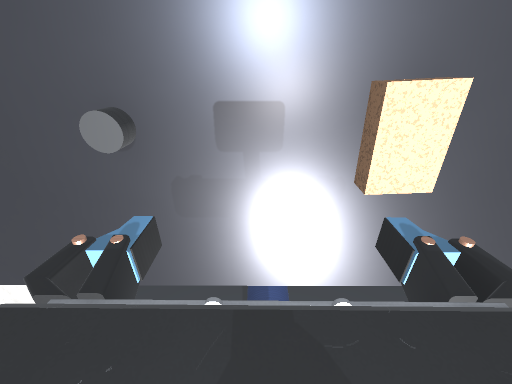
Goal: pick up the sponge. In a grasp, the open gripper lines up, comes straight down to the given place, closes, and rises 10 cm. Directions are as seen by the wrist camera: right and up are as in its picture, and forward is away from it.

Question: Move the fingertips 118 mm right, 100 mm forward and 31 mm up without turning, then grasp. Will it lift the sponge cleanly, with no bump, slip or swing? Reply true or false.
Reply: true

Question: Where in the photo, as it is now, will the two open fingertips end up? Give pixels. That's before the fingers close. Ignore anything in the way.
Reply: (329, 179) and (446, 180)

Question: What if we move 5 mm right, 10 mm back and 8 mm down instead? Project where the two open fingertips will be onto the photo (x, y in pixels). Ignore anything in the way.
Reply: (159, 252) and (401, 253)

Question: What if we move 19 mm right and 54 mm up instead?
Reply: (197, 123) and (418, 123)

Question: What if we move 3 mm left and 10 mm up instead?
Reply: (152, 211) and (373, 212)

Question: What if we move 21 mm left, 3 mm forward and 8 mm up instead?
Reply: (120, 214) and (335, 215)

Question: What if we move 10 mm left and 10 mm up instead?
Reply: (138, 211) and (358, 211)

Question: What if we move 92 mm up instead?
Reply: (158, 46) and (379, 45)
